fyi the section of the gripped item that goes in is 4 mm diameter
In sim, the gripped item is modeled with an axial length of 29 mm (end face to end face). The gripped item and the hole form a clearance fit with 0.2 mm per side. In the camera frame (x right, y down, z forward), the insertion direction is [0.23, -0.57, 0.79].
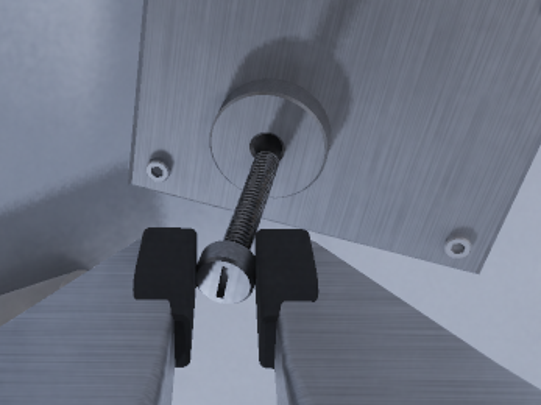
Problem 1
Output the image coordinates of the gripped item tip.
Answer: x=266, y=161
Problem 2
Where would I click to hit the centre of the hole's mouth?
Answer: x=267, y=148
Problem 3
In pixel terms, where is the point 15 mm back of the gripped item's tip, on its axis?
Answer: x=246, y=217
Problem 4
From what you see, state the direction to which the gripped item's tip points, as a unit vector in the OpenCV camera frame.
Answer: [0.23, -0.59, 0.77]
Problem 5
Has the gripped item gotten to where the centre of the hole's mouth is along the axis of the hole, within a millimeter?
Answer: yes
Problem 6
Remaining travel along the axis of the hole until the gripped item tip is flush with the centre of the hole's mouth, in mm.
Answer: 0.2 mm
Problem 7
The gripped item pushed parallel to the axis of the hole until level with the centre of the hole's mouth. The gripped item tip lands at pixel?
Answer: x=267, y=160
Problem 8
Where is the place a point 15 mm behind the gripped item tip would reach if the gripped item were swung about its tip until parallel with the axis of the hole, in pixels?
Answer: x=247, y=214
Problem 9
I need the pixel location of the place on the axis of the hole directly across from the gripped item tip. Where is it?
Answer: x=266, y=149
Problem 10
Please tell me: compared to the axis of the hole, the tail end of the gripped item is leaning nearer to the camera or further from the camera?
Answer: further
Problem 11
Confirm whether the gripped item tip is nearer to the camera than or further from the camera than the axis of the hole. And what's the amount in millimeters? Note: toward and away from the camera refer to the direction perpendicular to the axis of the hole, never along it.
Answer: further, 2.0 mm
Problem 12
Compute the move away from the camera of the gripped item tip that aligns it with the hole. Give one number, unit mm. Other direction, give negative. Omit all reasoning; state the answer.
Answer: -2.0
